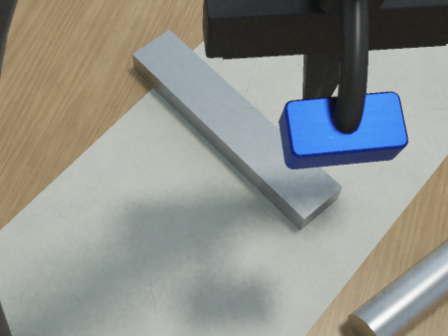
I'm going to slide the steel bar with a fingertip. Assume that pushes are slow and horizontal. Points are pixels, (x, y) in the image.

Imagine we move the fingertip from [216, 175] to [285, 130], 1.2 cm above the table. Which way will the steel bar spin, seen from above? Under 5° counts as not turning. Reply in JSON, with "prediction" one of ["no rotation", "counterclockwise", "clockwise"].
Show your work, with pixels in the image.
In the image, it goes mostly right.
The center of mass is at [230, 124].
The push's line passes below the center of mass.
Pushing right, below the center of mass, turns it counterclockwise.
Answer: {"prediction": "counterclockwise"}
